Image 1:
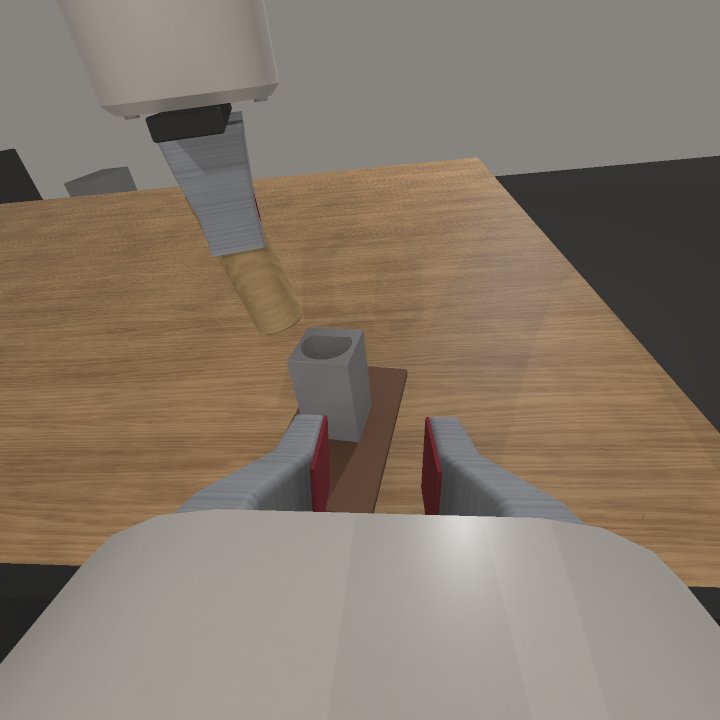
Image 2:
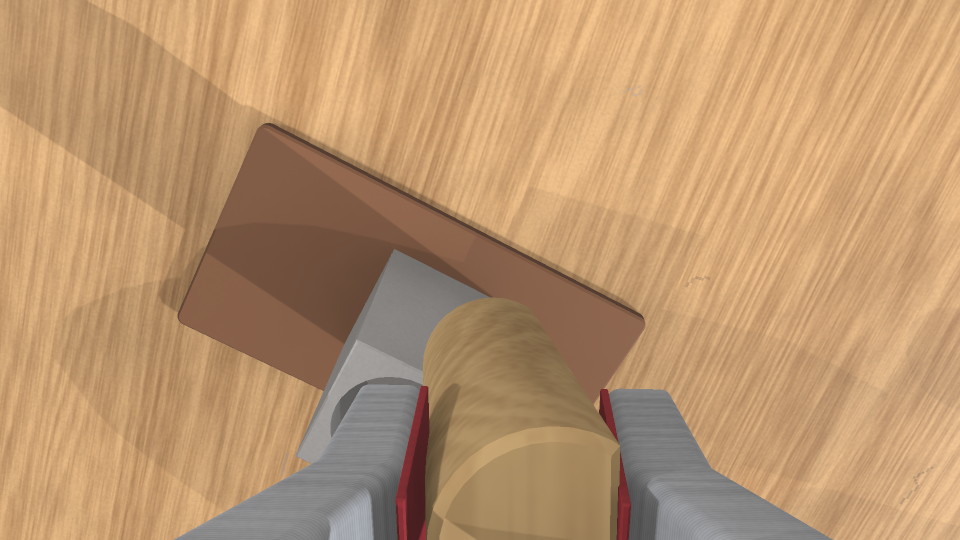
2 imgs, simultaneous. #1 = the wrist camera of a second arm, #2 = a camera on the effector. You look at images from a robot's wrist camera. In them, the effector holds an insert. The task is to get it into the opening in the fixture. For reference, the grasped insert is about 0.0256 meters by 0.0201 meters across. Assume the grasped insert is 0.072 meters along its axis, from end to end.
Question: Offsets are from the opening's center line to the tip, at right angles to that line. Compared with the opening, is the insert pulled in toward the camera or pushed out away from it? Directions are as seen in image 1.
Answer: Pushed out

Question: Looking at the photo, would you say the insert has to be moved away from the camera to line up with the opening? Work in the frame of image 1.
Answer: No

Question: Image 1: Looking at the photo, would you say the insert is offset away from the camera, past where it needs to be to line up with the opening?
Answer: Yes

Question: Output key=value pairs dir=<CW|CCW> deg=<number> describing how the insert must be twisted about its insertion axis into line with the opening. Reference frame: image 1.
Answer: dir=CW deg=28

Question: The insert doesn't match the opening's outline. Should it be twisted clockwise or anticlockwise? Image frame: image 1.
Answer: clockwise

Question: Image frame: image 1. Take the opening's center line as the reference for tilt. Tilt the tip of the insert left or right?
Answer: Left

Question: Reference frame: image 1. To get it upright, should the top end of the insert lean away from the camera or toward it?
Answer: toward

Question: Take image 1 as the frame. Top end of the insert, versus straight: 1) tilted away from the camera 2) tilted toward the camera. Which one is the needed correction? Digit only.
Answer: 2

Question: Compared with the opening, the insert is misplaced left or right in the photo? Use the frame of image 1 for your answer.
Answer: Left

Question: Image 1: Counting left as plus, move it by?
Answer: -19.9 mm
